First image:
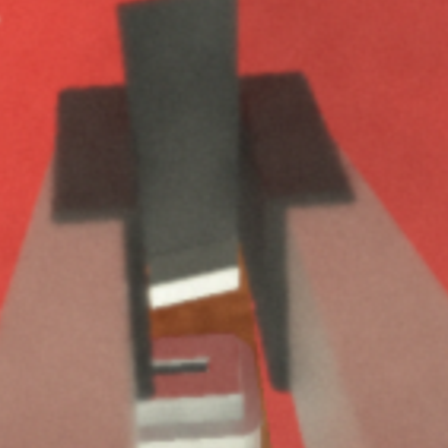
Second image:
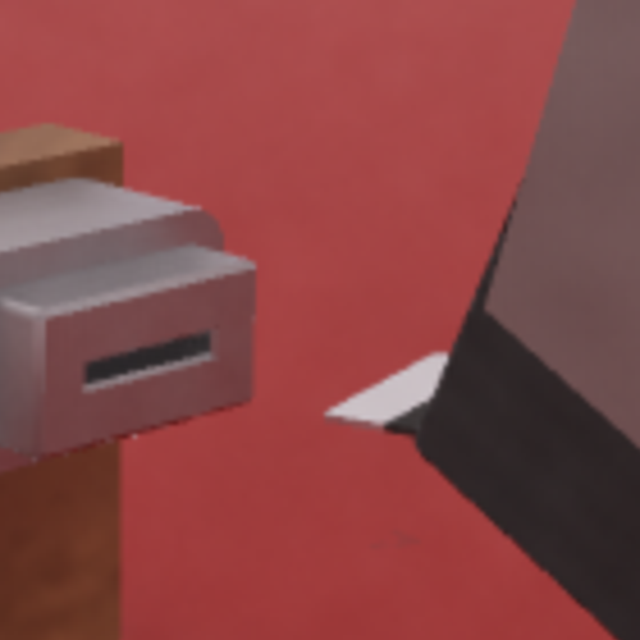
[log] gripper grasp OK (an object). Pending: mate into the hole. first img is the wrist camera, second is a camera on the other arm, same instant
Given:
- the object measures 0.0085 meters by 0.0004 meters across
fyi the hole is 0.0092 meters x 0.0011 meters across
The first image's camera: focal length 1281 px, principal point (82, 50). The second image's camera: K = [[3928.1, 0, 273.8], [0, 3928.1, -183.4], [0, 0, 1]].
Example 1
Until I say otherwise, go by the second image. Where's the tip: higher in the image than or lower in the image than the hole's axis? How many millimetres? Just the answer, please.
Higher, 2.0 mm

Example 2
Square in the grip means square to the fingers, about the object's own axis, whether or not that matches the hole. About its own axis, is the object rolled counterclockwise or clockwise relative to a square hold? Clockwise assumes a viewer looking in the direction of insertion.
Counterclockwise

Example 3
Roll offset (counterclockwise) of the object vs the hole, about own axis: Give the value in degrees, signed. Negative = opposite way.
9.3

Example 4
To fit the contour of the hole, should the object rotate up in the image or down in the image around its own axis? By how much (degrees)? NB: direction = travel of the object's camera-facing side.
Up, 9.3°

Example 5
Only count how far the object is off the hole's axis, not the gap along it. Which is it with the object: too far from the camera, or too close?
Too close to the camera, 4.1 mm.

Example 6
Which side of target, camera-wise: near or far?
Near.

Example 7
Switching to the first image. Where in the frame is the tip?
(194, 295)

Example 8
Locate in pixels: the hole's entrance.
(165, 368)

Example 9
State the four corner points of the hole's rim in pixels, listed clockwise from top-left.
(123, 366), (207, 360), (208, 369), (124, 375)

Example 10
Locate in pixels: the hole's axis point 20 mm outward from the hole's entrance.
(160, 266)

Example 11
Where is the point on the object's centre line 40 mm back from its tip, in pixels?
(179, 41)

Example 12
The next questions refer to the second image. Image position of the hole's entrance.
(152, 359)

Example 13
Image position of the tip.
(381, 387)

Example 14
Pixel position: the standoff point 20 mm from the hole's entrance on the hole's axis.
(422, 442)

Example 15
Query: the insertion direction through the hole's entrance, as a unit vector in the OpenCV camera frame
[-0.70, -0.11, 0.70]

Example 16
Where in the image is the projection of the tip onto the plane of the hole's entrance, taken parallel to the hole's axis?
(111, 306)

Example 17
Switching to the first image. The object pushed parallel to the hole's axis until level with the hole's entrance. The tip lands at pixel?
(196, 395)

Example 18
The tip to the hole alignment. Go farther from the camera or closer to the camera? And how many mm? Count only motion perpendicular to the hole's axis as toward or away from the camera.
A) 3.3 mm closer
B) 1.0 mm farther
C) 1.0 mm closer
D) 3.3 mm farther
D

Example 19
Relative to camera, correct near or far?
Far
